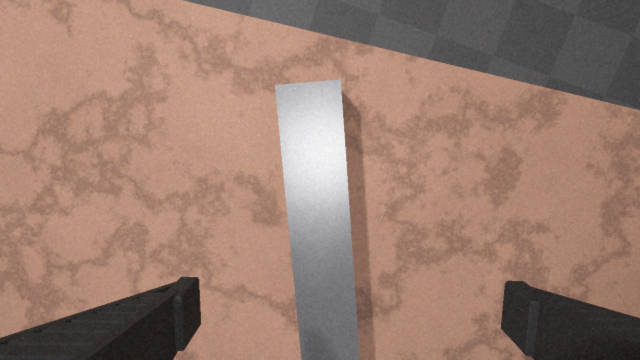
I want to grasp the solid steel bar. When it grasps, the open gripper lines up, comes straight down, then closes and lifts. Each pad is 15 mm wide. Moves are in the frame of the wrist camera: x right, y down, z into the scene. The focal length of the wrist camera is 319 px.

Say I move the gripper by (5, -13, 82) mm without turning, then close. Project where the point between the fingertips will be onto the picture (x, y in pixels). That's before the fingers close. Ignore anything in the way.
(346, 229)

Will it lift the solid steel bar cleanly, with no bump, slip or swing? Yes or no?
Yes

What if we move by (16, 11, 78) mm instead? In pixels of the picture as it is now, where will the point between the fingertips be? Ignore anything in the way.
(364, 270)

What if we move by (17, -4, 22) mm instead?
(387, 272)

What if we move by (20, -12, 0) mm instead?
(409, 269)

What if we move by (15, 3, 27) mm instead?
(379, 285)

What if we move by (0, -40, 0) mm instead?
(351, 186)

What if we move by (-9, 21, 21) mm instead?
(323, 335)
